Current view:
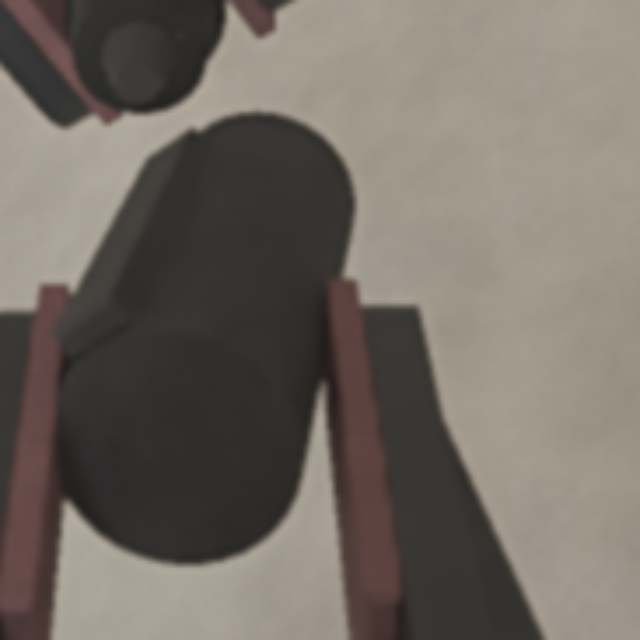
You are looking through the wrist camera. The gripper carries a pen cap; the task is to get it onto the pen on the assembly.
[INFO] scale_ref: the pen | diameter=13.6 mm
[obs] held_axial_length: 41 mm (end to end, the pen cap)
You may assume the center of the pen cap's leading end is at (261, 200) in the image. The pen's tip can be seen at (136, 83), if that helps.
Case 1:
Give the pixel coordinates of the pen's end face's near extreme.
(137, 62)
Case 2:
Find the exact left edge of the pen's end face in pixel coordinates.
(112, 81)
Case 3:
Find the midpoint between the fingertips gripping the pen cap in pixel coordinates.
(199, 340)
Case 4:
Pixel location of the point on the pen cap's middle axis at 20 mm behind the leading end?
(226, 303)
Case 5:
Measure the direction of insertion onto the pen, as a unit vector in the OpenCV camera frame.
[-0.01, -0.39, 0.92]
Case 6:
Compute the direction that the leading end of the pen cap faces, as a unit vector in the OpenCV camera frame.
[0.13, -0.23, 0.97]
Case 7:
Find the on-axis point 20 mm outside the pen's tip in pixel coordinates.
(118, 212)
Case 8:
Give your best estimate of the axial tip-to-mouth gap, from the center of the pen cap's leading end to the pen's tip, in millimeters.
1.9
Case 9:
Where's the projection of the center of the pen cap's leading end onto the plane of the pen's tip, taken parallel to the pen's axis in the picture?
(261, 188)
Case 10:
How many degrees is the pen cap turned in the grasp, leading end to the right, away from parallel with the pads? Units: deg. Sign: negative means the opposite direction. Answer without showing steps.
10
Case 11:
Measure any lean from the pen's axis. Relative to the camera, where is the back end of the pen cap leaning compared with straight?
Toward the camera
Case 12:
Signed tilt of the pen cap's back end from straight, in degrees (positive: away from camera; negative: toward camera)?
-9°
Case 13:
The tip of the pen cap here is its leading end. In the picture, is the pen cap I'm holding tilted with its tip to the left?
No
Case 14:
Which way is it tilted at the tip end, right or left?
right
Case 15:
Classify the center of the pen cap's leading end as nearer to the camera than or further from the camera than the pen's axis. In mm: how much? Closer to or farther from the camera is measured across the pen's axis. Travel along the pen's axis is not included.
9.9 mm further
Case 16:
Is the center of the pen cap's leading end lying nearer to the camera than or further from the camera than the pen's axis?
Further
